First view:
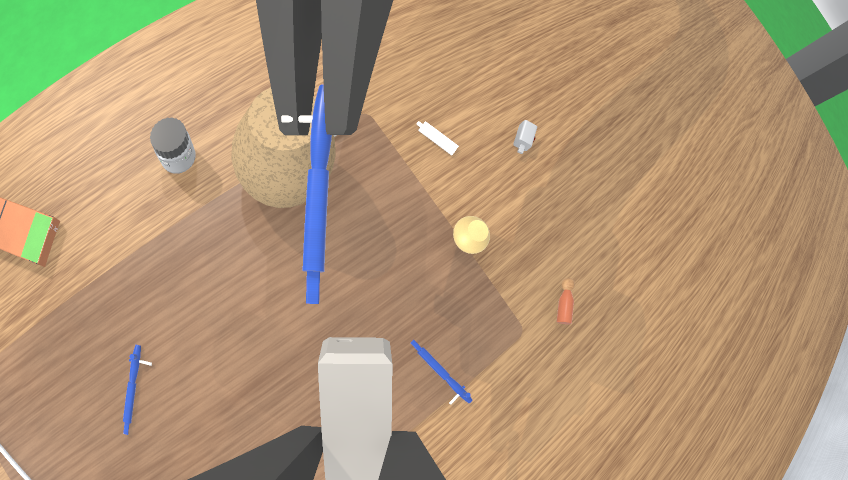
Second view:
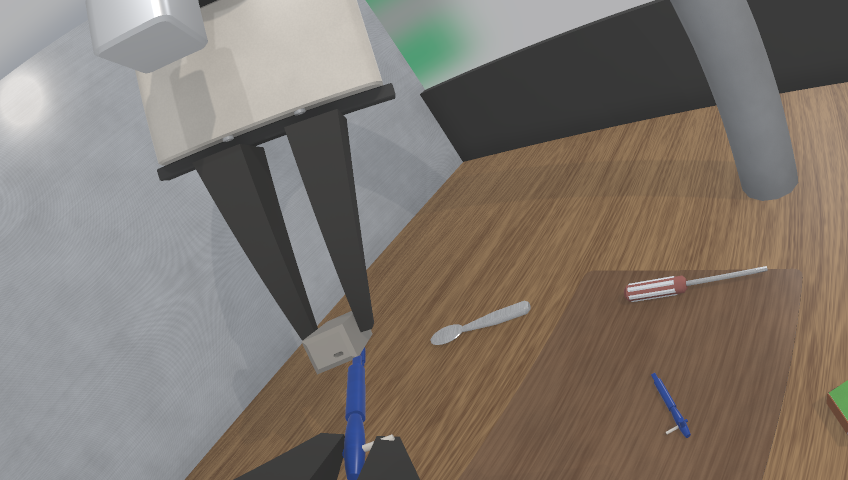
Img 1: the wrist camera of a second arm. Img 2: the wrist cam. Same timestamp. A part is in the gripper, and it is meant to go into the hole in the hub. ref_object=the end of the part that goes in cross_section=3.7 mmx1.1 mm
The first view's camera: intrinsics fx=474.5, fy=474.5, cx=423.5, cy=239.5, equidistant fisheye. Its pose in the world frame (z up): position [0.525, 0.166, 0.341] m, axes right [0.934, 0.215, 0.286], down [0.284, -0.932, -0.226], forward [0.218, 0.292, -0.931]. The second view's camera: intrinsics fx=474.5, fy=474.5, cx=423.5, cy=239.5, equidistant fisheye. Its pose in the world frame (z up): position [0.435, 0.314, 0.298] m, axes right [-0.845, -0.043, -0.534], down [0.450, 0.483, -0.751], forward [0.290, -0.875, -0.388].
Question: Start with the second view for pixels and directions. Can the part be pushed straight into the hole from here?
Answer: Not yet. Swing the part's tail end 7° left and 17° toward the top of the picture, pivoting on its tip. Move the part 9.3 mm left and 1.5 mm toward the bottom of the picture. Then push it straight in.
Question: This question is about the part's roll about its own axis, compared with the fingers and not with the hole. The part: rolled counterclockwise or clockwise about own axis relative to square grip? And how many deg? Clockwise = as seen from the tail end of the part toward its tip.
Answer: Counterclockwise, 24°
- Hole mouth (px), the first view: [344, 340]
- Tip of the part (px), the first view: [312, 303]
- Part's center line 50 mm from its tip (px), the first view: [321, 132]
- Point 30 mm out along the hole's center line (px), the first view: [344, 234]
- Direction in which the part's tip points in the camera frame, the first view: [-0.01, 0.99, -0.14]
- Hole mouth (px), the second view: [338, 354]
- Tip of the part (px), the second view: [357, 357]
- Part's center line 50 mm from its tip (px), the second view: [354, 442]
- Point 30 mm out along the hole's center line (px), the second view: [322, 374]
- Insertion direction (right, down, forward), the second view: [0.01, 0.01, 1.00]
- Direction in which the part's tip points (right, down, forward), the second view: [-0.11, -0.29, 0.95]
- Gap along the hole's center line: 9.9 mm
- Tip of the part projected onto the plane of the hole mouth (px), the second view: [360, 351]
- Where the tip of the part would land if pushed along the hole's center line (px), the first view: [313, 336]
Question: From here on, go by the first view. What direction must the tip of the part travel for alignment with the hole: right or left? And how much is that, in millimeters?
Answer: Right, 8.8 mm
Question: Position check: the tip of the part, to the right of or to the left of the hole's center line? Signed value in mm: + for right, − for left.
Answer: -8.8
